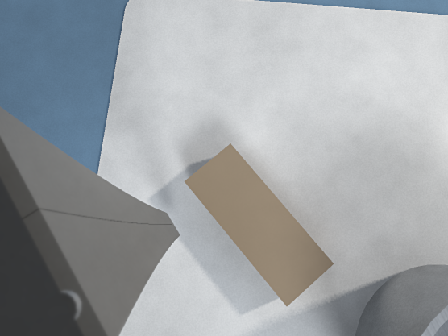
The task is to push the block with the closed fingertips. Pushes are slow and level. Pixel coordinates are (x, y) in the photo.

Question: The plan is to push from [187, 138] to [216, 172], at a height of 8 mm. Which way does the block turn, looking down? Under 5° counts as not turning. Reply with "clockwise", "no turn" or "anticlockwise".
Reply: no turn
